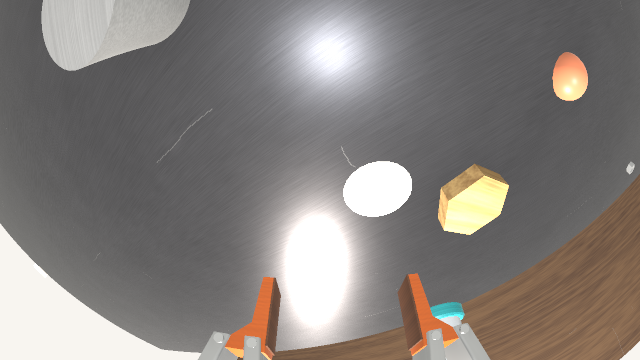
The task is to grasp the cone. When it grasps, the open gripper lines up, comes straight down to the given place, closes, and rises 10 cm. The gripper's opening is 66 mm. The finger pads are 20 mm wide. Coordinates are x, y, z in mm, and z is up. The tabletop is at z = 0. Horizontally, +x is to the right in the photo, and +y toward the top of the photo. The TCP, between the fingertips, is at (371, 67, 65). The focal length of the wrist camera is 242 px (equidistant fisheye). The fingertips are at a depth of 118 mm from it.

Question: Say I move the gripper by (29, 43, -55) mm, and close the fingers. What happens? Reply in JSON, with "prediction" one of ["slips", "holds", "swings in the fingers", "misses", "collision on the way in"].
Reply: {"prediction": "misses"}
